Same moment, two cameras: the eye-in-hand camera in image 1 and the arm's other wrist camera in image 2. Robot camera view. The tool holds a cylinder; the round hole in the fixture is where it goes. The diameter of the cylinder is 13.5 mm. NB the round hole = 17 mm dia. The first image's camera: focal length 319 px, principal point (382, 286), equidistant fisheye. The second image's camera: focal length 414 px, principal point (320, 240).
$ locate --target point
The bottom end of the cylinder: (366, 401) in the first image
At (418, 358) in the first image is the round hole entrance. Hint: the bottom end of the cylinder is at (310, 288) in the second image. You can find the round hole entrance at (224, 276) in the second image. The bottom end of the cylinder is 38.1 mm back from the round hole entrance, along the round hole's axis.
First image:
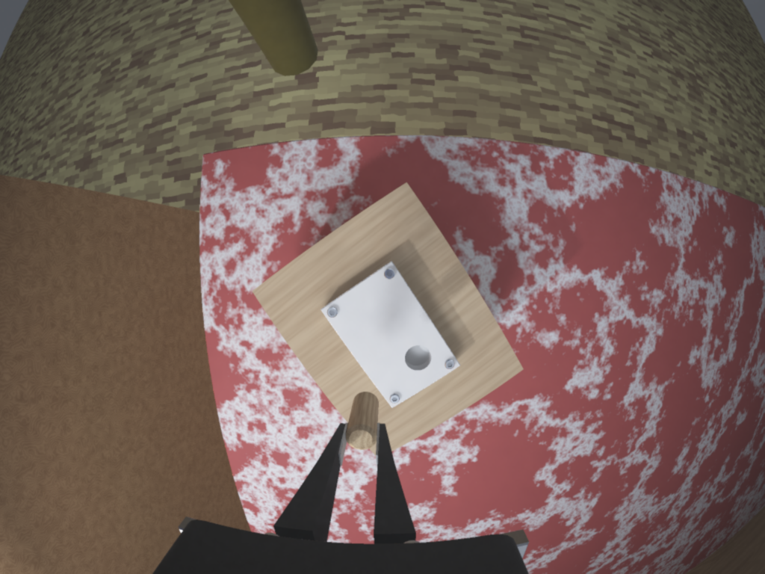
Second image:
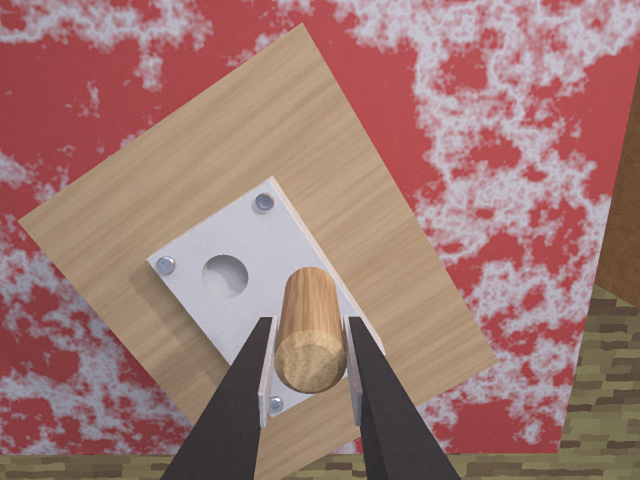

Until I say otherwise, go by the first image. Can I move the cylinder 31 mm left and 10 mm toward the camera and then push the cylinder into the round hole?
No. That move goes the wrong way. Shift the cylinder 31 mm right and 10 mm toward the camera. Then push it straight in.
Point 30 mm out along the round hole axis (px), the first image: (423, 375)
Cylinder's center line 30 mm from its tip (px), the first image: (362, 430)
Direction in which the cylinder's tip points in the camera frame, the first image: [0.01, -0.09, 1.00]
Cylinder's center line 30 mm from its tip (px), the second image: (310, 346)
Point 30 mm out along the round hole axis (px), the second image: (204, 313)
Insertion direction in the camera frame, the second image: [-0.02, -0.27, 0.96]
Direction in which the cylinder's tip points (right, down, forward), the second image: [-0.02, -0.27, 0.96]
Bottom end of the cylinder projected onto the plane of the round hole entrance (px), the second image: (310, 247)
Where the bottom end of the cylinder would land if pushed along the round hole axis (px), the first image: (369, 375)
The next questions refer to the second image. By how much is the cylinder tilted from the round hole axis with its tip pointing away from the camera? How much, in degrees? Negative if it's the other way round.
0
